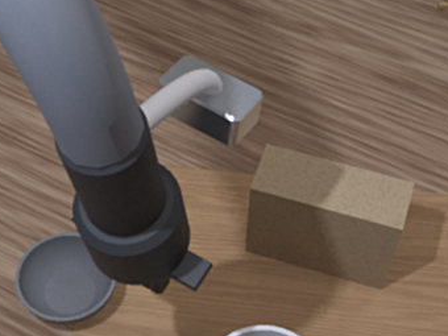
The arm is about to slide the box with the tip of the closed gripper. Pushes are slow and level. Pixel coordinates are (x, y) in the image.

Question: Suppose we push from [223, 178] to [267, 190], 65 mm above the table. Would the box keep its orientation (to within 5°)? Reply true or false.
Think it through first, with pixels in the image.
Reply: In the image, it goes mostly right.
The center of mass is at [325, 218]. Projected to the push's height, it's at [328, 206].
The push's line passes through the center of mass.
Pushing right, through the center of mass, slides it with almost no turn.
Answer: true
